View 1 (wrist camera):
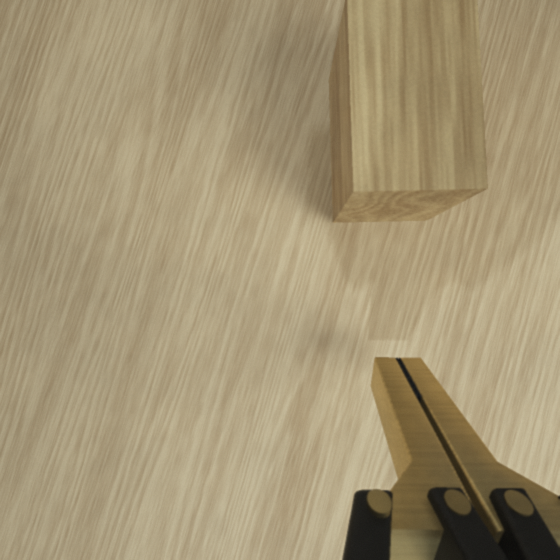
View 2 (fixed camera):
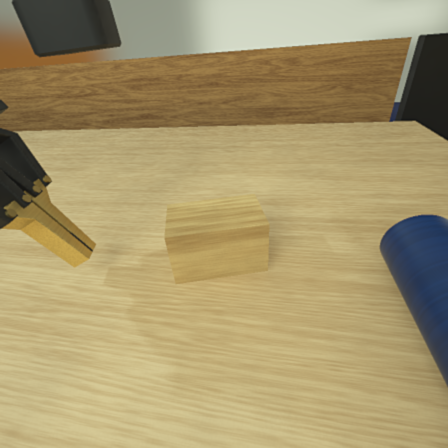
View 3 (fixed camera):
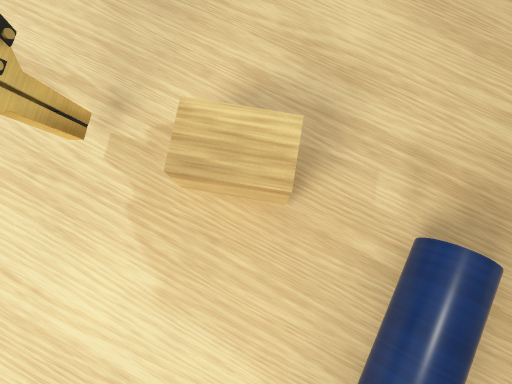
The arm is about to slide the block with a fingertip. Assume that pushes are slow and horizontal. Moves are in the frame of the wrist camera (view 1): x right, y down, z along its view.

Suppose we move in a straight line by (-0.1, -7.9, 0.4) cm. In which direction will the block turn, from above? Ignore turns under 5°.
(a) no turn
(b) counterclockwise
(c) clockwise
a

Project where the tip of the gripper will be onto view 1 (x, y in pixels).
(389, 154)

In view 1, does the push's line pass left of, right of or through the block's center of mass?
Through it

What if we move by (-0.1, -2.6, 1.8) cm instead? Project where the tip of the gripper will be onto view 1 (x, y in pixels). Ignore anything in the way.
(376, 295)

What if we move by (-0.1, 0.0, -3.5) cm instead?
(446, 416)

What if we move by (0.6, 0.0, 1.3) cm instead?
(397, 362)
